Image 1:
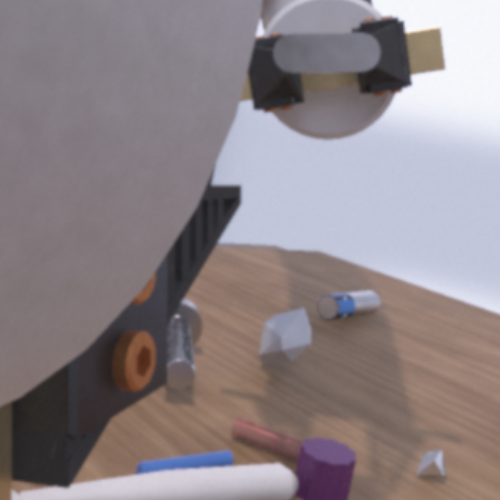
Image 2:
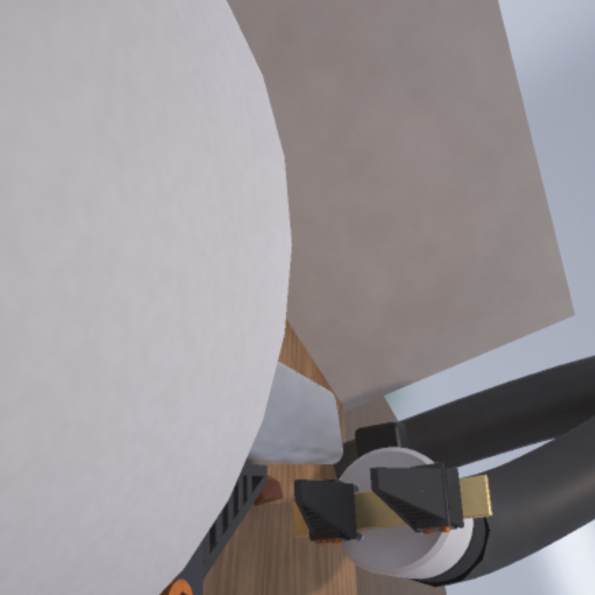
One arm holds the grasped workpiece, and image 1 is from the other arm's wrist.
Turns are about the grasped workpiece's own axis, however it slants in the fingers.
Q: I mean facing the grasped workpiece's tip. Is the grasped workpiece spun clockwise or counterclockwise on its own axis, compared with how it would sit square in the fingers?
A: clockwise
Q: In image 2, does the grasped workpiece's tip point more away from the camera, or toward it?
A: away
